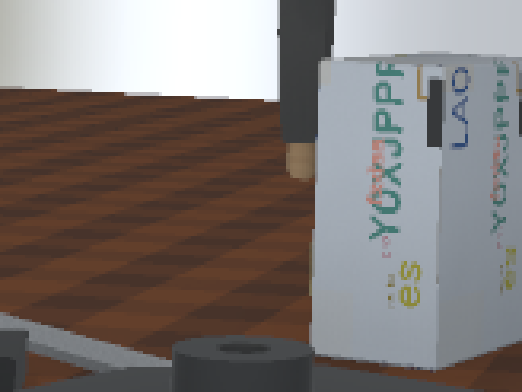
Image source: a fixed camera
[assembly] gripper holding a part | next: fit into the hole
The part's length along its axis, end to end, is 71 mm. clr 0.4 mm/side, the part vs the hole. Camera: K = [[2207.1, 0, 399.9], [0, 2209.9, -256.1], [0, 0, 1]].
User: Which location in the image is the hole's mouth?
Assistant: x=243, y=348
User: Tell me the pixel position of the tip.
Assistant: x=301, y=178
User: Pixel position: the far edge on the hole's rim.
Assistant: x=244, y=343
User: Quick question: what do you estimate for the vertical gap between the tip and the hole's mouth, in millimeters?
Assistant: 11 mm
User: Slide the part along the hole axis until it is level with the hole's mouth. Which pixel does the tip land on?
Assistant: x=300, y=233
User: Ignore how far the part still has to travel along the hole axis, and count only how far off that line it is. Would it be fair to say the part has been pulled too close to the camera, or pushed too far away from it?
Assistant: pushed
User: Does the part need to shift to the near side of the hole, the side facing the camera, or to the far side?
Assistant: near
